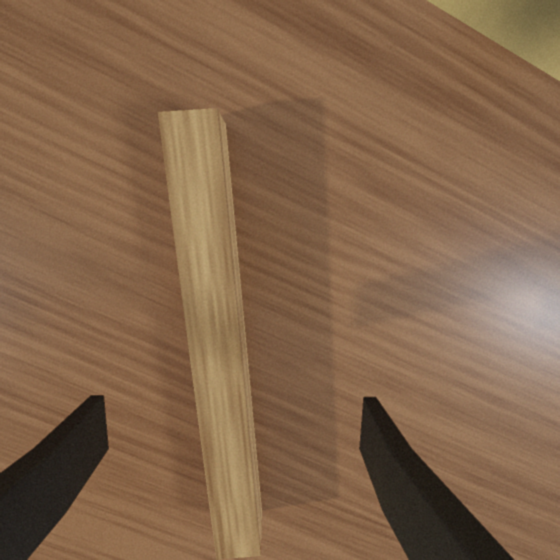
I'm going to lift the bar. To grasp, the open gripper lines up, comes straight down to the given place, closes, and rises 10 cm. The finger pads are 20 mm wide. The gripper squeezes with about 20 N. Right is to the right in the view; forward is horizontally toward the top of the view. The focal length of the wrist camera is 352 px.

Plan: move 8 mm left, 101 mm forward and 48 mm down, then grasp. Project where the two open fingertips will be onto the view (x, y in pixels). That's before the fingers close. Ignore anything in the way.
(113, 118) and (322, 124)

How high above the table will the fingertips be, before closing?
11 mm

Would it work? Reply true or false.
true
